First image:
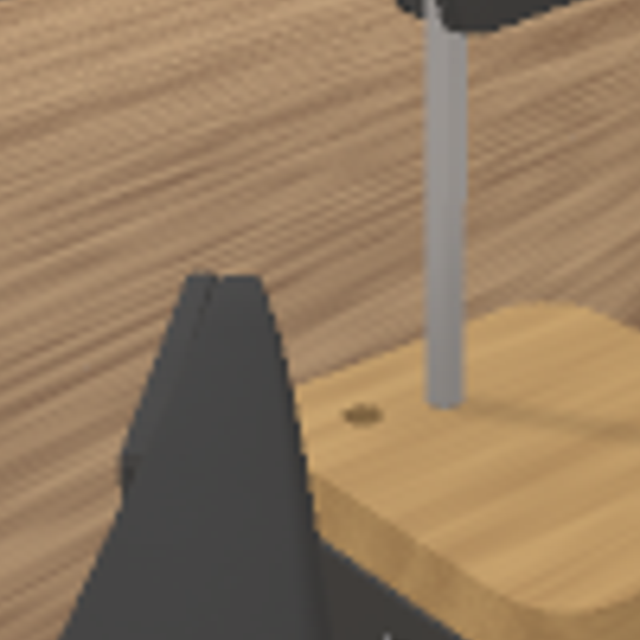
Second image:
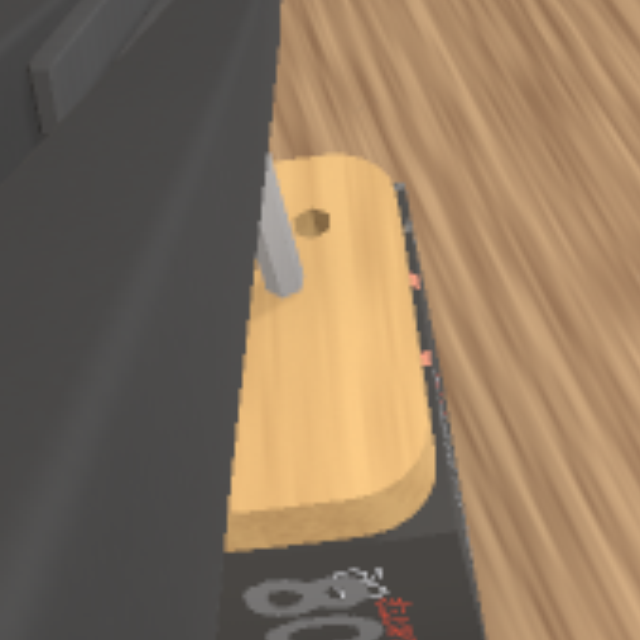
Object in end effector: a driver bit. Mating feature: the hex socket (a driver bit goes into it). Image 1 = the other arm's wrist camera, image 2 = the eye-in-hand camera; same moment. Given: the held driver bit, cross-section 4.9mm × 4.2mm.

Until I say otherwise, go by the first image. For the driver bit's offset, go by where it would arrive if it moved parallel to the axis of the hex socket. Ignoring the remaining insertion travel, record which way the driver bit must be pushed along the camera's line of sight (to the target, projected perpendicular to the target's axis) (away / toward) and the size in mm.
Toward, 3.0 mm

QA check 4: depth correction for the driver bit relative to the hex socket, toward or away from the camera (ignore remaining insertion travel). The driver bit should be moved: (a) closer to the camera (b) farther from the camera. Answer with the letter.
a

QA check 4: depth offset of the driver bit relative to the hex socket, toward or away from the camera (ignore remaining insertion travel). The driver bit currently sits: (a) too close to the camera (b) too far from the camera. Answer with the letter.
b

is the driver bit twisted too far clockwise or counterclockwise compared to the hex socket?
clockwise

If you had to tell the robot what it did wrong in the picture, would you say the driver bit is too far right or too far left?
I'd say it's too far right.

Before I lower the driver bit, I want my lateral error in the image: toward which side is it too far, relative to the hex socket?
The right.

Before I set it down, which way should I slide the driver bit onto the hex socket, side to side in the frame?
Left
